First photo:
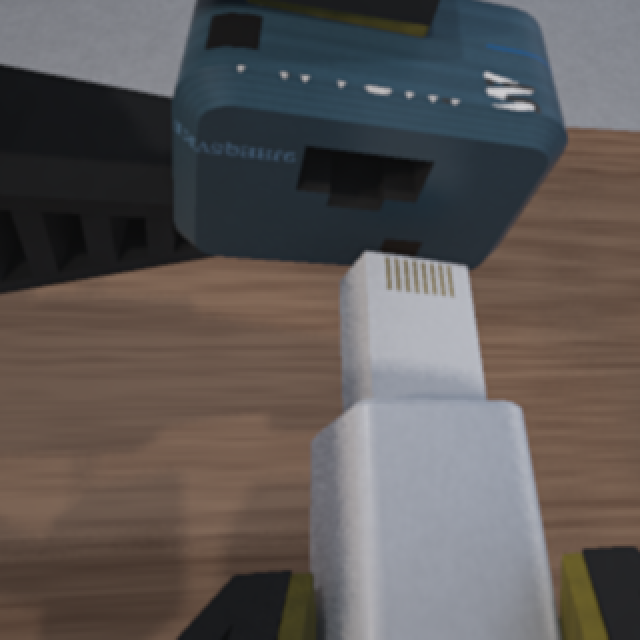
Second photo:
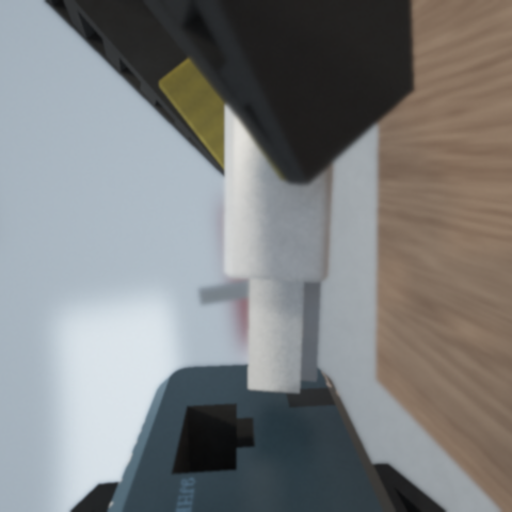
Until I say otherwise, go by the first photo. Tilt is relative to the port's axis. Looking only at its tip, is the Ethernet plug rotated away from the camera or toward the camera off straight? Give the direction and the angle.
Toward the camera, 2°

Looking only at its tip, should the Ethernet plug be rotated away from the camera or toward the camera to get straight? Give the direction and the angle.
Away from the camera, 2°

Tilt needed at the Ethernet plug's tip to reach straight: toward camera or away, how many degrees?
Away, 2°

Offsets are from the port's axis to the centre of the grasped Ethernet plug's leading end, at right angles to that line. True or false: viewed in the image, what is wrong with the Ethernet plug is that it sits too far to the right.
True

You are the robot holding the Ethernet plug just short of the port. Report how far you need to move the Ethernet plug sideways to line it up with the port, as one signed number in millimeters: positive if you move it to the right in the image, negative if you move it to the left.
-4 mm

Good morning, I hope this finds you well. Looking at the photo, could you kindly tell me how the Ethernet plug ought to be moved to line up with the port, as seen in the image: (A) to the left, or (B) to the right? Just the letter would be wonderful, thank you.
A

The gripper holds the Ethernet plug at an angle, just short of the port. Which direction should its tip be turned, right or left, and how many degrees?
Right, 2 degrees

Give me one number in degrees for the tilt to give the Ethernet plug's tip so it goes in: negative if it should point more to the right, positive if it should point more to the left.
-2°

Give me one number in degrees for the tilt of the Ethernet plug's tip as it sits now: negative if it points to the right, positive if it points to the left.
+2°

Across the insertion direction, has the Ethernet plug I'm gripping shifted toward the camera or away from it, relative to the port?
It has shifted away from the camera.

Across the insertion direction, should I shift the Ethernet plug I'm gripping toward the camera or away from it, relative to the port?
I should shift it toward the camera.

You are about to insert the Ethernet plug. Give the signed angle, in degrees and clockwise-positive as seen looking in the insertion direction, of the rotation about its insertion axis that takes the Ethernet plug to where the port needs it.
-12°
